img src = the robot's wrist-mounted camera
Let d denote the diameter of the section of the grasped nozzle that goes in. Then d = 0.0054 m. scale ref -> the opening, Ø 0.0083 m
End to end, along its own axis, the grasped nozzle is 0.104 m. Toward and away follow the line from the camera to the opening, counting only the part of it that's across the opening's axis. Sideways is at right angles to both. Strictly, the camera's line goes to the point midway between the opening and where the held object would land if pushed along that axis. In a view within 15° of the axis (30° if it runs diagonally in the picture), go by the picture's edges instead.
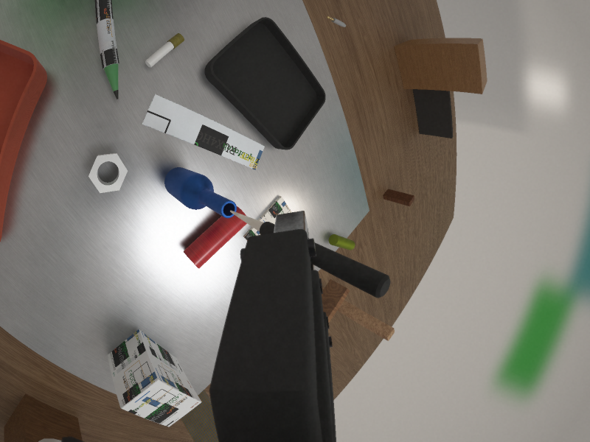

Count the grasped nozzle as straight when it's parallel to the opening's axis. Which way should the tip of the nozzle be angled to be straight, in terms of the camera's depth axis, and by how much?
Toward the camera, 3°

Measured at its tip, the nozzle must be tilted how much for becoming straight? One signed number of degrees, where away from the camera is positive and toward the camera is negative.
-3°

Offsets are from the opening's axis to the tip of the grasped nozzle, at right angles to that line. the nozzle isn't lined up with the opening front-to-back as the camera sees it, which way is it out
forward, toward the camera
